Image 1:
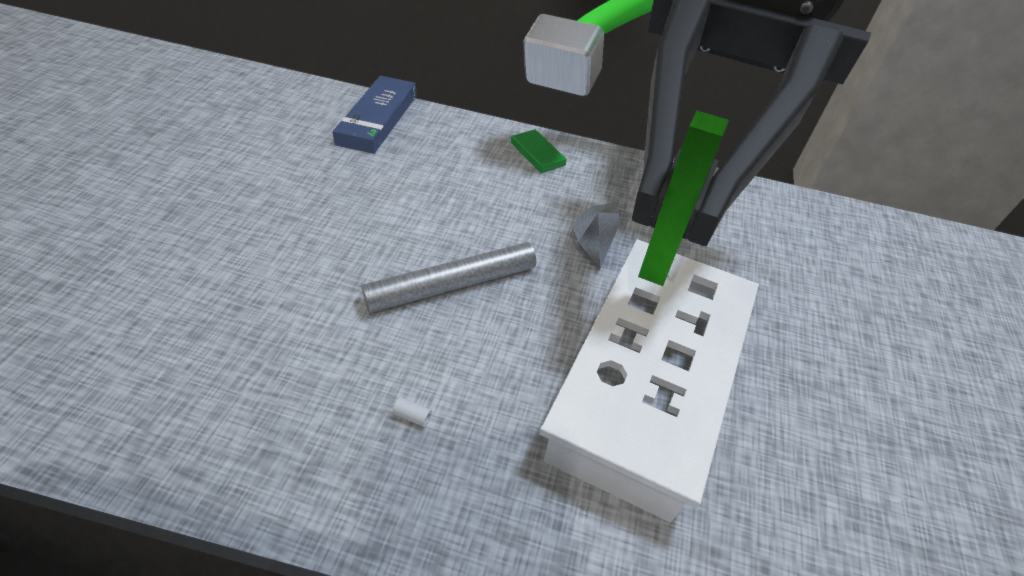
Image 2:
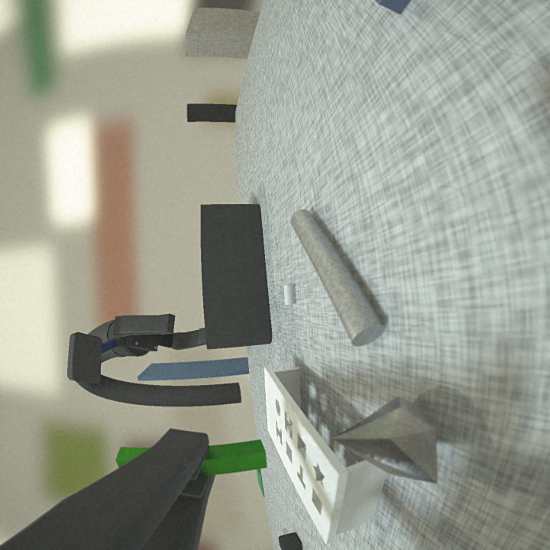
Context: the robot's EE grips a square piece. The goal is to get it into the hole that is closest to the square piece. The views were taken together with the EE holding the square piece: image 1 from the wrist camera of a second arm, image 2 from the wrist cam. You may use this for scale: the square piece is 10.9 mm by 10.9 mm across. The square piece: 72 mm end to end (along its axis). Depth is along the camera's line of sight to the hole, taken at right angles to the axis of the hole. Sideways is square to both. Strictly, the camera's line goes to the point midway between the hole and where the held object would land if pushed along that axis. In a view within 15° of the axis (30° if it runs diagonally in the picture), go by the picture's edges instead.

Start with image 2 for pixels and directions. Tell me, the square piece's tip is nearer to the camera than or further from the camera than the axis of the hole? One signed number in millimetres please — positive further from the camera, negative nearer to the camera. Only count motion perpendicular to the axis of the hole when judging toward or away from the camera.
1
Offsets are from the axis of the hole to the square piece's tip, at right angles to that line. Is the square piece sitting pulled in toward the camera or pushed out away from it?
Pushed out away from the camera, 1 mm.
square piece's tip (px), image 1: x=653, y=273
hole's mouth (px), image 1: x=644, y=300
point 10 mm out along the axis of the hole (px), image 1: x=649, y=285
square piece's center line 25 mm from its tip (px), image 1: x=670, y=229
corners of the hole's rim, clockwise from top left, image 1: x=635, y=287, x=660, y=296, x=653, y=314, x=627, y=304
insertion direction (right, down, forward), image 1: [-0.07, 0.67, 0.74]
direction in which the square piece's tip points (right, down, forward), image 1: [-0.07, 0.67, 0.74]
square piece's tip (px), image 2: x=263, y=453
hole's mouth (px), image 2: x=301, y=447
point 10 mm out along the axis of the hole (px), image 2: x=282, y=451
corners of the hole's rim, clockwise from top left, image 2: x=297, y=432, x=306, y=445, x=305, y=462, x=297, y=448
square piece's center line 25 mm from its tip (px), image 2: x=213, y=460
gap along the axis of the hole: 19 mm
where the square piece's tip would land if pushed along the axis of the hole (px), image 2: x=300, y=445
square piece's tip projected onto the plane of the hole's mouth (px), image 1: x=643, y=302
